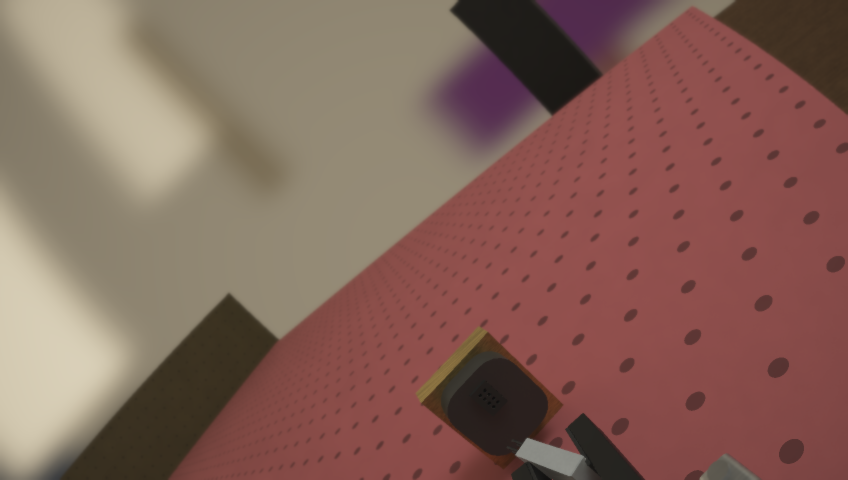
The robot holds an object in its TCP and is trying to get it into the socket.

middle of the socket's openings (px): x=489, y=398
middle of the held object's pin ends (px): x=518, y=450
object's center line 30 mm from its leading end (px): x=581, y=473
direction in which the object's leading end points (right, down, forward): [-0.36, 0.16, 0.92]
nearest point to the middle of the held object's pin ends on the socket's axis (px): x=531, y=440
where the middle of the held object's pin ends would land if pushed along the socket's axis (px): x=478, y=406
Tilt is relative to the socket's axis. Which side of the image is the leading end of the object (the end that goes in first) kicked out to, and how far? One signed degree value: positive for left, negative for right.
10°
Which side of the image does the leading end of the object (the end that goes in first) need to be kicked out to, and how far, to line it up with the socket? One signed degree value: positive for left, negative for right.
-10°
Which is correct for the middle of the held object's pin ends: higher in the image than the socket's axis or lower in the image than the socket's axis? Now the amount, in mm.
lower, 2.8 mm
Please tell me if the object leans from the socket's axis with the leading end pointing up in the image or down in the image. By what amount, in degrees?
down, 11 degrees
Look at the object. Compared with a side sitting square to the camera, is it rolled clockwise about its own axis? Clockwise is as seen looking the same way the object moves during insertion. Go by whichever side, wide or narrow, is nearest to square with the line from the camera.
yes
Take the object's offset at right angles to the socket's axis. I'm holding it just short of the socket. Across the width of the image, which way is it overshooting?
To the left.
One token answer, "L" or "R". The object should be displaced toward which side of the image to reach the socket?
R
